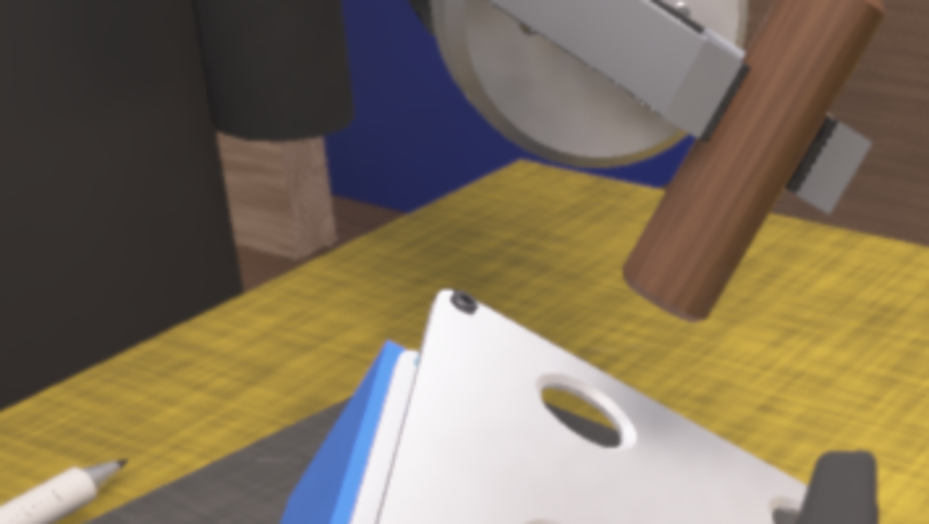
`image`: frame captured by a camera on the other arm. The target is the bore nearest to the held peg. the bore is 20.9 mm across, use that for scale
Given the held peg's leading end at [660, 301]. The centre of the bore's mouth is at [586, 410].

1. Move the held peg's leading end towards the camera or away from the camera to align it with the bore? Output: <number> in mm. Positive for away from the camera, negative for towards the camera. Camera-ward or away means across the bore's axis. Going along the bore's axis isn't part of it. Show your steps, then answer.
Tip at [660, 301], bore at [586, 410]
Gap along the axis ≈ 29.4 mm
Pushed straight in, it lands at [586, 406]
Its miss has a component of 3.6 px away from the camera
Scale that way ≈ 1.94 px/mm
Offset = 3.6 / 1.94 = 1.9 mm
Answer: -1.9
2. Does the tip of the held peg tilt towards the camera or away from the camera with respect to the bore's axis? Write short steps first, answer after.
If it were straight, the held peg would be seen about 70° from end-on
It's seen about 81° from end-on
Its back end leans 81 - 70 = 11° away from the camera, so its tip points towards the camera
Answer: Towards
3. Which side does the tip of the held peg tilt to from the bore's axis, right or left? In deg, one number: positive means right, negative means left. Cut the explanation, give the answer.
5
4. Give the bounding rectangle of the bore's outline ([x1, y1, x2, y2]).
[543, 379, 627, 443]
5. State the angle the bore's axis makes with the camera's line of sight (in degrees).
65°
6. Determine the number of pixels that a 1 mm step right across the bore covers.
4.7
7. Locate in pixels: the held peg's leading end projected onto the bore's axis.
[660, 305]
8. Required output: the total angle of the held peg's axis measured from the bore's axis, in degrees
12°
